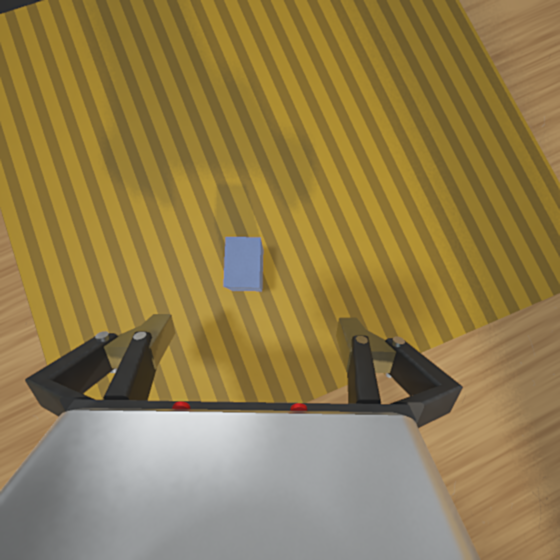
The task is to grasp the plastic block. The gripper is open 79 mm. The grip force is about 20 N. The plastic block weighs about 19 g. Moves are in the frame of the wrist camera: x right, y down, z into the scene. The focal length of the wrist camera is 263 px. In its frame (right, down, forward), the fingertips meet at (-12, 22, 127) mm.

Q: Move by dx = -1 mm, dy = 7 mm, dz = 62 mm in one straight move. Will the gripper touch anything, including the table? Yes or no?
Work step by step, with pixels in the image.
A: Path of the gripper's tip: (255, 325) to (262, 321)
Height above the table: 60 mm to -2 mm
After 58 mm, a finger hits the table at (205, 327).
Answer: Yes
